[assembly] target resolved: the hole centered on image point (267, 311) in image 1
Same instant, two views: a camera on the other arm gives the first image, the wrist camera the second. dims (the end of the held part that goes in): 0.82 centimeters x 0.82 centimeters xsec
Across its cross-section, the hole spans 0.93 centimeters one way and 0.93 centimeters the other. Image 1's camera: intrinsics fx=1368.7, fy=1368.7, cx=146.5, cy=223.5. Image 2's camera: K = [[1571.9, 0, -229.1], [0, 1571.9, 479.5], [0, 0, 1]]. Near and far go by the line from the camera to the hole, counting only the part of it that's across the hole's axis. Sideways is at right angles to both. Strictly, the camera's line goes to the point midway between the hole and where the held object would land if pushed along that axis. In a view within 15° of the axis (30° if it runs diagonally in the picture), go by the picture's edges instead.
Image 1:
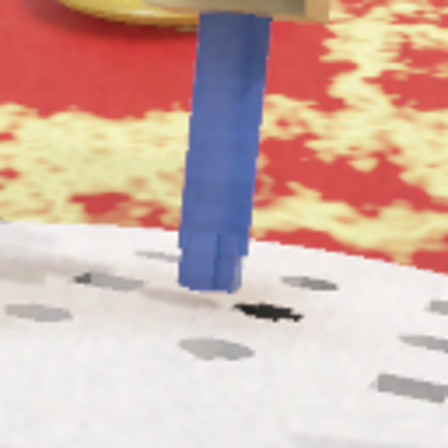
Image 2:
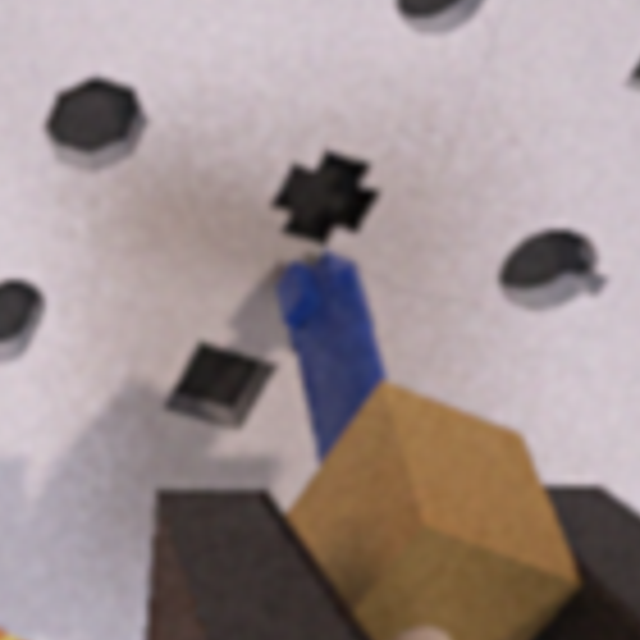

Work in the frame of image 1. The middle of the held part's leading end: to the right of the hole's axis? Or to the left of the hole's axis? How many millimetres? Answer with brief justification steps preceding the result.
Tip at [208, 288], hole at [267, 311]
Gap along the axis ≈ 2.4 mm
Pushed straight in, it lands at [206, 305]
Its miss has a component of 61.6 px left
Scale that way ≈ 7.14 px/mm
Offset = 61.6 / 7.14 = 8.6 mm
=> left, 8.6 mm
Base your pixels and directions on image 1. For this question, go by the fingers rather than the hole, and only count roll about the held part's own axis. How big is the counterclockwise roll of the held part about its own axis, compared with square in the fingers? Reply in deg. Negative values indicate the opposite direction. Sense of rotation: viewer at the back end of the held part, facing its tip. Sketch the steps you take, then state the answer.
Across its tip, its midline runs from [182, 284] to [234, 292]
Square in the fingers, that would run from [180, 286] to [236, 291]
So it's rolled about 20° clockwise
=> -20
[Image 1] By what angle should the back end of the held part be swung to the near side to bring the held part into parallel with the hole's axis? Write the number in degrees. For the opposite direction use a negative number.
+5
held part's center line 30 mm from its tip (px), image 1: [230, 74]
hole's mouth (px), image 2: [325, 198]
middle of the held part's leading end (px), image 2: [319, 285]
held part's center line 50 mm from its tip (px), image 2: [396, 599]
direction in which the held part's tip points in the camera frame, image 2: [0.15, -0.60, 0.79]
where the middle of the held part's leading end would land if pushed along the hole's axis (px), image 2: [314, 274]
